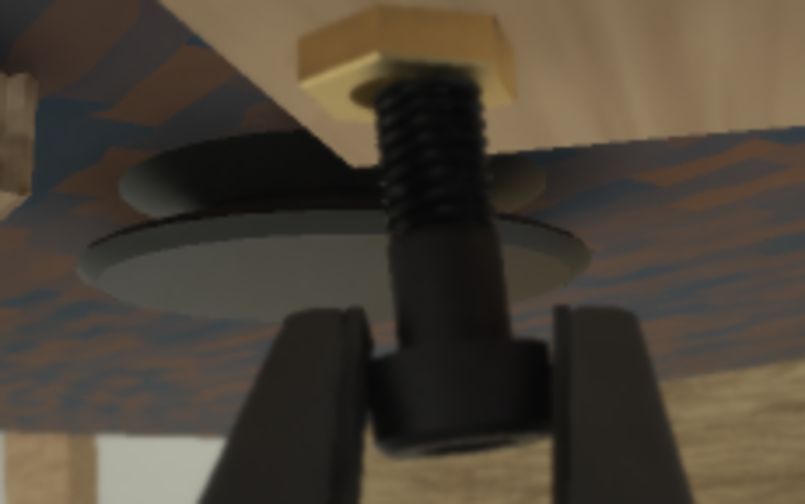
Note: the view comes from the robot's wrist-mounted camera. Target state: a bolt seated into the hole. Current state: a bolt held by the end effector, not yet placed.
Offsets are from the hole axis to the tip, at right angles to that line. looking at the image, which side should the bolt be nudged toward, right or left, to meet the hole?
left
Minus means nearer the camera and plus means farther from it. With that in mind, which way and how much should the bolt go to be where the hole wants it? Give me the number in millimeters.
+2.1 mm
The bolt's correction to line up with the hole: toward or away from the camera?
Away
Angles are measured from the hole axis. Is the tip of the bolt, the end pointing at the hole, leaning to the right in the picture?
No
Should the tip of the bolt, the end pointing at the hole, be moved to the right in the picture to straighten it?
Yes
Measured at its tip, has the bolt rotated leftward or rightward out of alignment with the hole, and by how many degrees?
Leftward, 4.2°
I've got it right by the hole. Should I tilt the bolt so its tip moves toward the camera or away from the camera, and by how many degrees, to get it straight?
Tip toward the camera, 2.8°
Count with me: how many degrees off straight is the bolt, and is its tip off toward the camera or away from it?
2.8 degrees, away from the camera.
